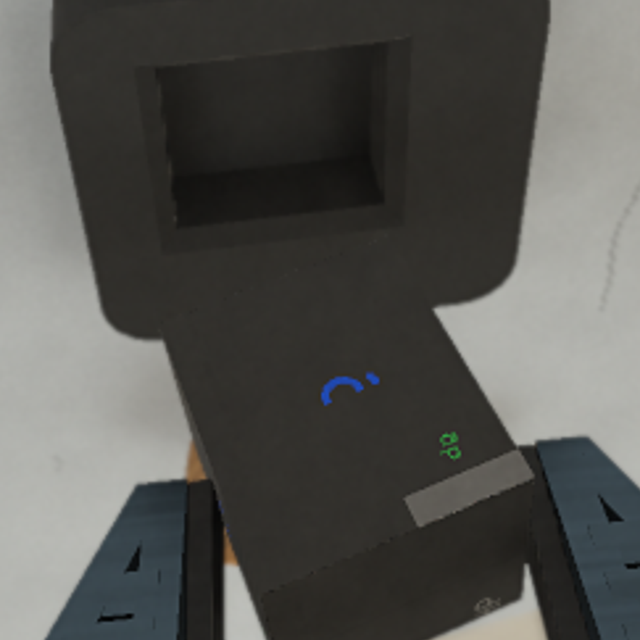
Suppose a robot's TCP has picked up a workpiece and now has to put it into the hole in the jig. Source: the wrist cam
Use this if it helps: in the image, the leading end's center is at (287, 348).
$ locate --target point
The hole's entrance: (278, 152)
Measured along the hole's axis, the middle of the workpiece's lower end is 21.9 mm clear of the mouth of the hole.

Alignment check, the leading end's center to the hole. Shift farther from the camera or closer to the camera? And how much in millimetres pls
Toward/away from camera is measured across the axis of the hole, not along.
4.4 mm closer
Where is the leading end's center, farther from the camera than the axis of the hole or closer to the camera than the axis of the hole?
Farther
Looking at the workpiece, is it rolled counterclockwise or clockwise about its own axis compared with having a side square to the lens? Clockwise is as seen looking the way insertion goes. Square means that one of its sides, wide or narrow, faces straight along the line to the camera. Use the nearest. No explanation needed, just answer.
Clockwise
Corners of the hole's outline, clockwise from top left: (155, 80), (392, 53), (387, 216), (177, 241)
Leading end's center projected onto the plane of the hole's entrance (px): (260, 185)
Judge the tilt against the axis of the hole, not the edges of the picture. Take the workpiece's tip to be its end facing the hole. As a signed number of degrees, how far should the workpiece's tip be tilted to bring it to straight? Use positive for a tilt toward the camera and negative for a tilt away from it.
-3°
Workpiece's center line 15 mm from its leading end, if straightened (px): (311, 492)
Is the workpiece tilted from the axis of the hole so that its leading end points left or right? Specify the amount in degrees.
14 deg left
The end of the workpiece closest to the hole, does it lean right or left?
It leans left.
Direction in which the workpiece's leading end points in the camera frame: [-0.34, -0.60, 0.72]
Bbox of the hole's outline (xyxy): [155, 53, 392, 241]
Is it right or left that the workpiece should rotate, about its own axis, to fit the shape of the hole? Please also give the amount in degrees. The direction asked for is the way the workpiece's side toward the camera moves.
4 deg right
